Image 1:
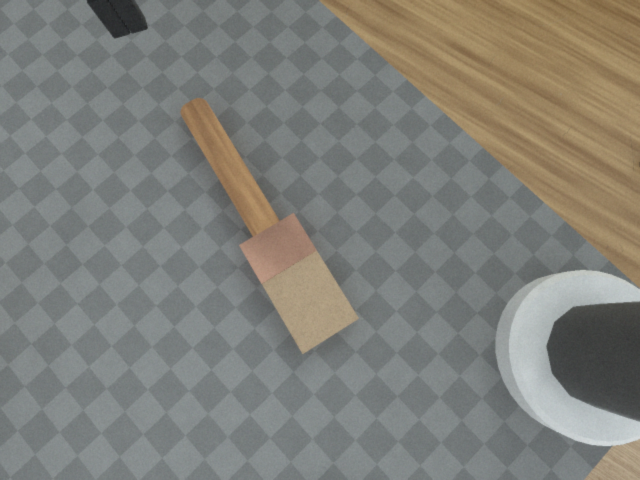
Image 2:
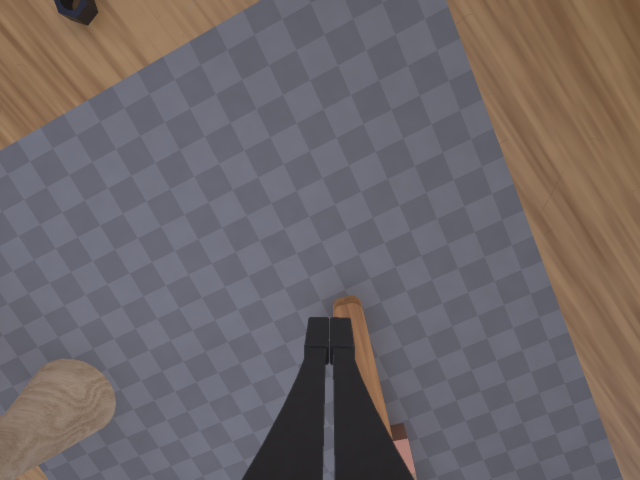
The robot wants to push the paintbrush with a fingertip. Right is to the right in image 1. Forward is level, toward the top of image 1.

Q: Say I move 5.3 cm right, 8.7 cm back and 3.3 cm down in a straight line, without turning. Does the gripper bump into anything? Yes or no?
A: No
